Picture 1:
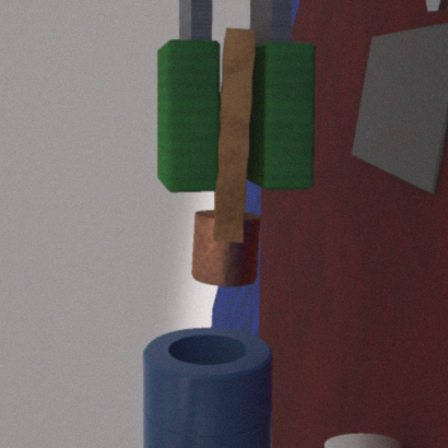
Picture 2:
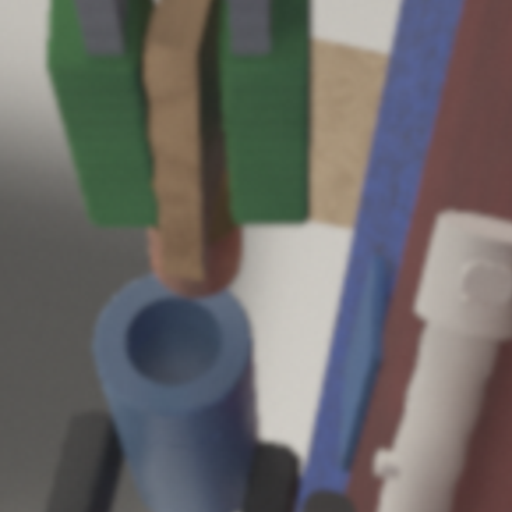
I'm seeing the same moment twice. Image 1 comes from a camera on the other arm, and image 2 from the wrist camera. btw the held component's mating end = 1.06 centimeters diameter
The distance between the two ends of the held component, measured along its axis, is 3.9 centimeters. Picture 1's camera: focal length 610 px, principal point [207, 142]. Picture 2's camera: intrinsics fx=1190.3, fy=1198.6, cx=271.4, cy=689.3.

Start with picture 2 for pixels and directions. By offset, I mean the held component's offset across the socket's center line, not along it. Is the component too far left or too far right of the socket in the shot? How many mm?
Right, 4.4 mm
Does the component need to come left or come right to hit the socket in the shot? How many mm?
Left, 4.4 mm
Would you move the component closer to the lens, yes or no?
Yes
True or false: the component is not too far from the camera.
False
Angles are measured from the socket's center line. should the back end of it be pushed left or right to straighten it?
left
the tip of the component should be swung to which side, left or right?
right
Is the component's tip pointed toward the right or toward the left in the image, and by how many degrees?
Toward the left, 3.5°
